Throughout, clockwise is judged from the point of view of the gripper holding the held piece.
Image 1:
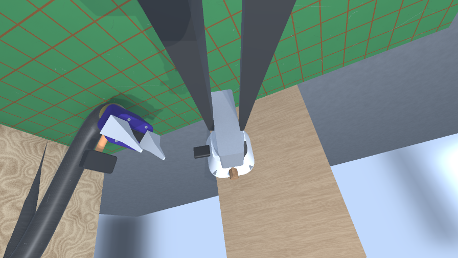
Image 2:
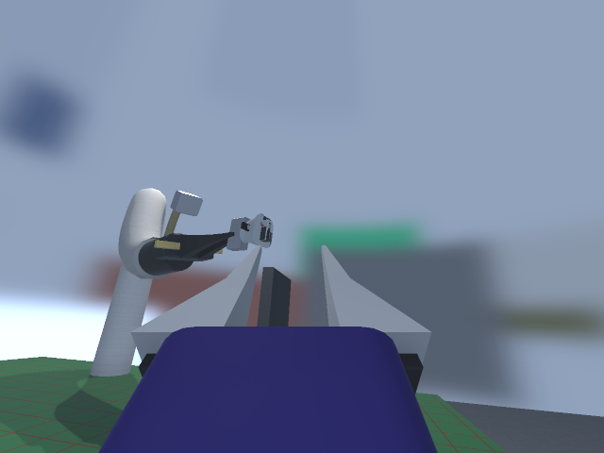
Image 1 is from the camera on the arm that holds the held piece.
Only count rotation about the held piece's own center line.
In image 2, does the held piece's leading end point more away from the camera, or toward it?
Toward
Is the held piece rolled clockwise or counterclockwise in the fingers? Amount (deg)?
Counterclockwise, 10°
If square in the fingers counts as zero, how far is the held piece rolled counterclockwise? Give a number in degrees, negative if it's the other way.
10
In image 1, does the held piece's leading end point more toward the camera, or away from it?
Away
